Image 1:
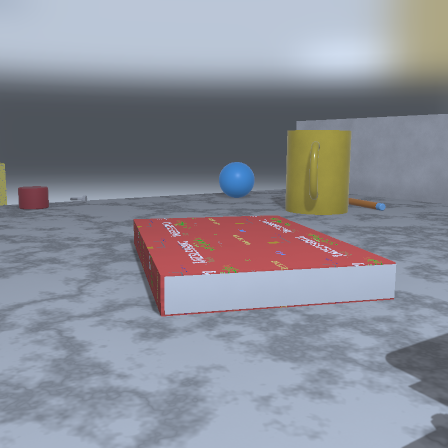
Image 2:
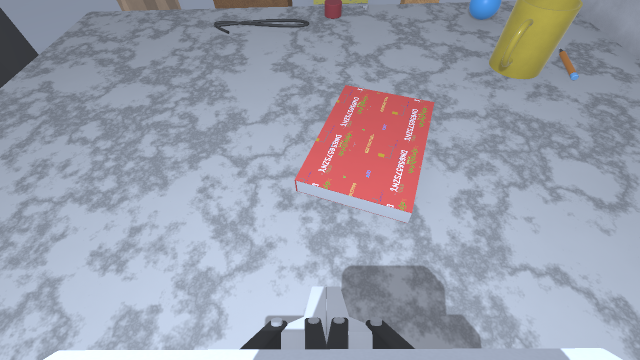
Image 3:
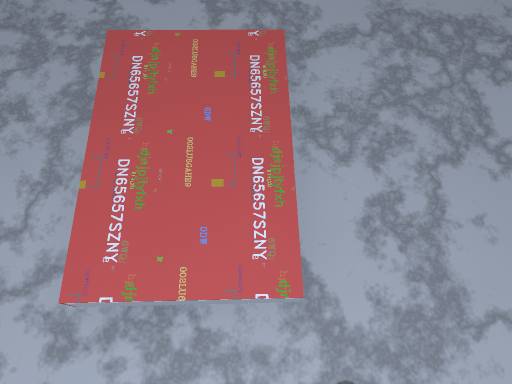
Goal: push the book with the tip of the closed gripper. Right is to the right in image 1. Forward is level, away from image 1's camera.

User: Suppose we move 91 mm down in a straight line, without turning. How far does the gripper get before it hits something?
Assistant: All the way
